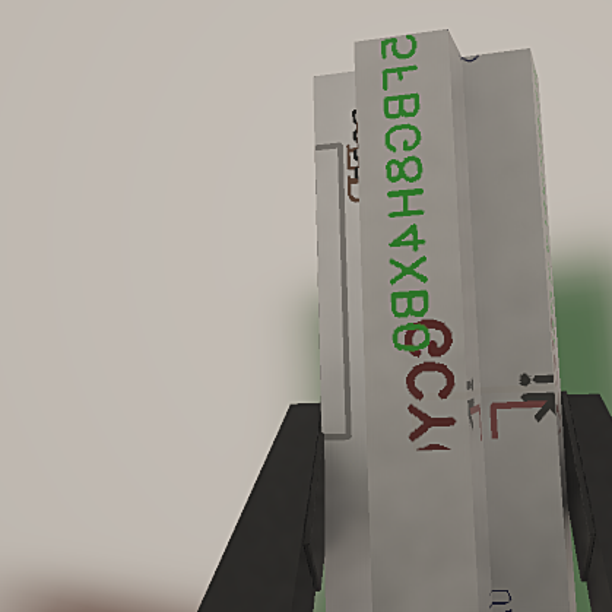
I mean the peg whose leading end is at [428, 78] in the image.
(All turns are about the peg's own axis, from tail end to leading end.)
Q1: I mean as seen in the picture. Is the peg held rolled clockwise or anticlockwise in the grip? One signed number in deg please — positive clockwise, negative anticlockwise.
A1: -12

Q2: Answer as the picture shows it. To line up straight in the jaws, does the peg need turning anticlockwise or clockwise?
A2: clockwise
